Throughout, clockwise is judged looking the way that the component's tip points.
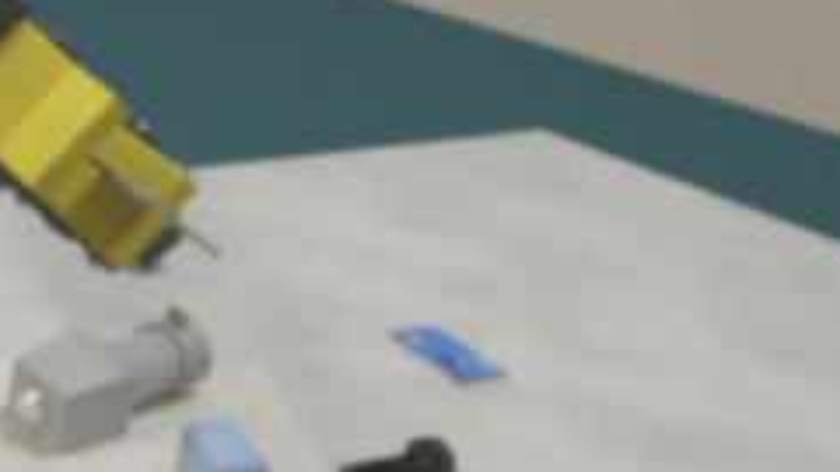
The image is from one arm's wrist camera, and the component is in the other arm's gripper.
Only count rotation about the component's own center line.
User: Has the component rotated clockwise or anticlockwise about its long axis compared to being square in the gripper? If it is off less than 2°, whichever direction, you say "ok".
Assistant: clockwise
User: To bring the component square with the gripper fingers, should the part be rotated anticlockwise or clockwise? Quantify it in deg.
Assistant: anticlockwise, 5.6°
